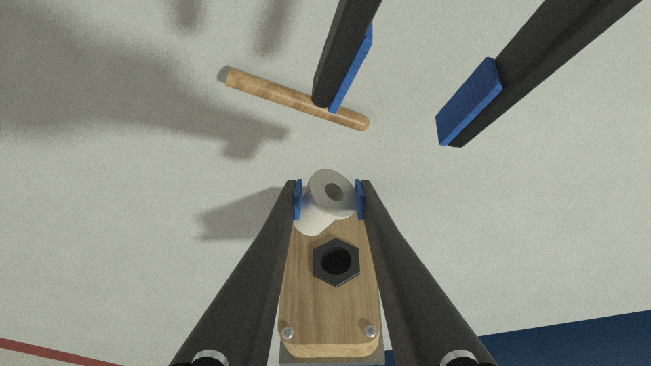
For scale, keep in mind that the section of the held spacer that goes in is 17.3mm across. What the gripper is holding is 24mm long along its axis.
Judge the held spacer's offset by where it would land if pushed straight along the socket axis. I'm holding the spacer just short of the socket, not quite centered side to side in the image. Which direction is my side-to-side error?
Leftward.
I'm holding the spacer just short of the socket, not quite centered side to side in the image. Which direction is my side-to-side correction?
Rightward.
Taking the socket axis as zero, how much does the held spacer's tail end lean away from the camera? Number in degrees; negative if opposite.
-6
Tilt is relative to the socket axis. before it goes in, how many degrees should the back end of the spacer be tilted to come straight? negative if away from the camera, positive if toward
-6°
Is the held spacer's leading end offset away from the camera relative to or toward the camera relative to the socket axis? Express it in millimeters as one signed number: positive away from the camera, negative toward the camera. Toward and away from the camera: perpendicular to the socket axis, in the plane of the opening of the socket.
-0.7
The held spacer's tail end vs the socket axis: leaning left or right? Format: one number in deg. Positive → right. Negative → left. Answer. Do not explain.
33
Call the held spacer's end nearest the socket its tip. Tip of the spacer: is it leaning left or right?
Left.
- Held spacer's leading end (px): (307, 218)
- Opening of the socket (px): (335, 260)
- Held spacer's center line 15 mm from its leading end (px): (323, 202)
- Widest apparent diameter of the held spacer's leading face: 37 px
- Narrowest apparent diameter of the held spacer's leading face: 28 px
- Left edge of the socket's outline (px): (320, 262)
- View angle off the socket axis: 27°
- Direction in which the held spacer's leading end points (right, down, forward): [-0.49, 0.53, 0.69]
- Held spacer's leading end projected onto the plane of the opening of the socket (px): (316, 264)
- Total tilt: 34°
